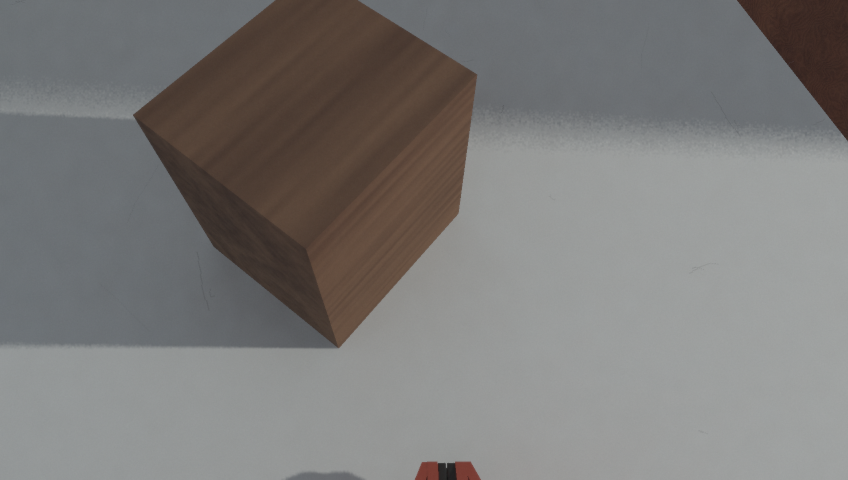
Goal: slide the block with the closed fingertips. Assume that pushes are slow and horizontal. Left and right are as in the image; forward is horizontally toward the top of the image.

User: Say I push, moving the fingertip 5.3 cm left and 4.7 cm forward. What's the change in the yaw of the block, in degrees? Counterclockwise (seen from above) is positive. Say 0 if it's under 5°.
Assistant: 0
